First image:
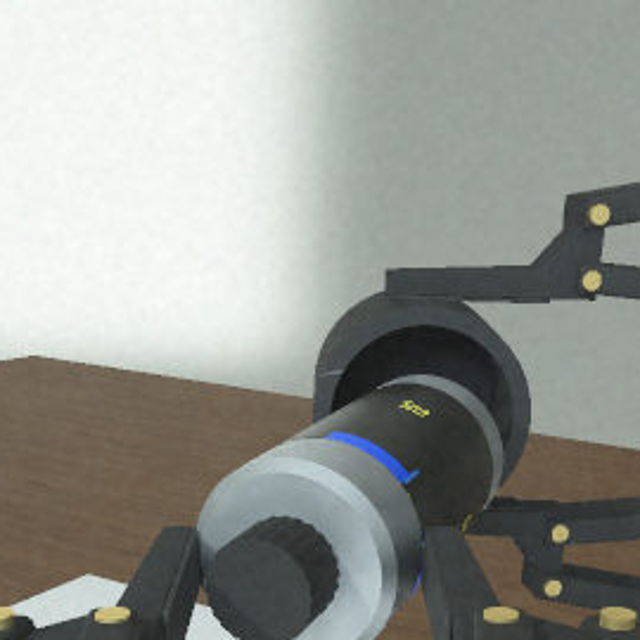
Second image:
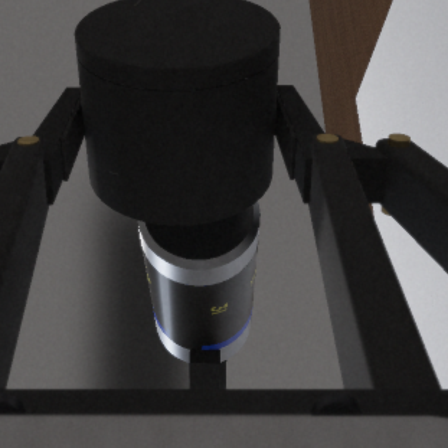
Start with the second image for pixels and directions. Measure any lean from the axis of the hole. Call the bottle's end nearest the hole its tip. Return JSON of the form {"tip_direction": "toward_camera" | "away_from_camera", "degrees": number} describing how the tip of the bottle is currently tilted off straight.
{"tip_direction": "toward_camera", "degrees": 21}

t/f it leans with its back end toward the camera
false

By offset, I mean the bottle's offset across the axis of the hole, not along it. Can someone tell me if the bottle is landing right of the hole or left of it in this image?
It's landing right of it.
